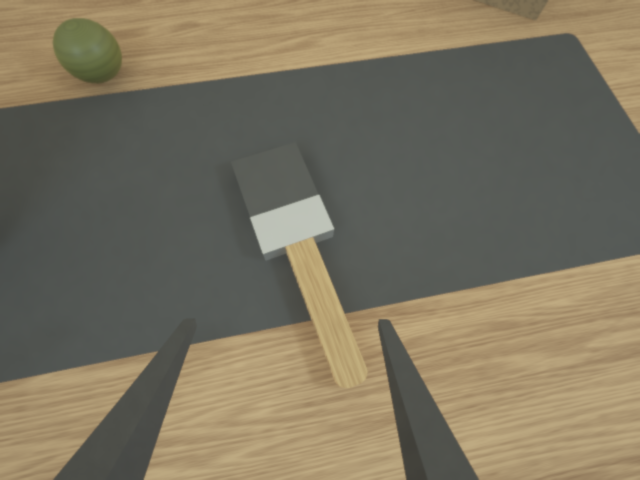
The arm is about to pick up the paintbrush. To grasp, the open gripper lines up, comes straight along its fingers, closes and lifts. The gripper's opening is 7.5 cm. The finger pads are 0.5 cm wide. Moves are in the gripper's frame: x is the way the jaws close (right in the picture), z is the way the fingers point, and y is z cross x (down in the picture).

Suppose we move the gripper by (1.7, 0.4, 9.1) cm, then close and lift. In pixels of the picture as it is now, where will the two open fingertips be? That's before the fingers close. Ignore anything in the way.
(264, 231) and (381, 232)

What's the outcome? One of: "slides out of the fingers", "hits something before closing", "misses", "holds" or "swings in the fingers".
hits something before closing

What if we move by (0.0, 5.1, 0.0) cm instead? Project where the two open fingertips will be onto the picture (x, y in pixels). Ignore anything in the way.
(211, 405) and (368, 404)

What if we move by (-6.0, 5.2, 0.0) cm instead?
(85, 406) and (244, 406)

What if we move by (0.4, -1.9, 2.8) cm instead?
(217, 248) and (381, 249)

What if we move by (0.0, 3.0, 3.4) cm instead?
(222, 322) and (362, 322)

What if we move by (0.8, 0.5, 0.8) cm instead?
(220, 318) and (391, 319)

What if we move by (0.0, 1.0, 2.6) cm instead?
(214, 301) and (367, 302)

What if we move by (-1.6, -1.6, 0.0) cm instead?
(147, 290) and (340, 291)

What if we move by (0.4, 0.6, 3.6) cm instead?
(225, 284) and (373, 284)
